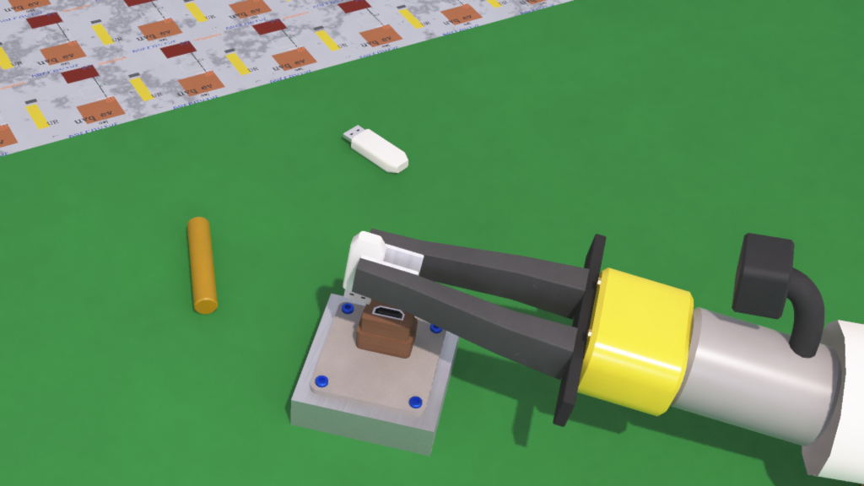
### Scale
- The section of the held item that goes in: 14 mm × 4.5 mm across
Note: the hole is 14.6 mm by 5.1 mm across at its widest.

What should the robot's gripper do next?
Swing the held item's top 4.7° to the left and 4.9° away from the viewer, pivoting on its tip. Shift the held item 16.8 mm to the right and 2.9 mm toward the viewer. Then guide it straight in.
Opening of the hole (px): [388, 312]
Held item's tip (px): [357, 298]
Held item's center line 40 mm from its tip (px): [368, 248]
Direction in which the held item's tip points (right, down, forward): [-0.17, 0.65, 0.74]
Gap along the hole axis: 5.7 mm
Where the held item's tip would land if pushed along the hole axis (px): [357, 305]
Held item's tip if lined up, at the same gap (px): [389, 305]
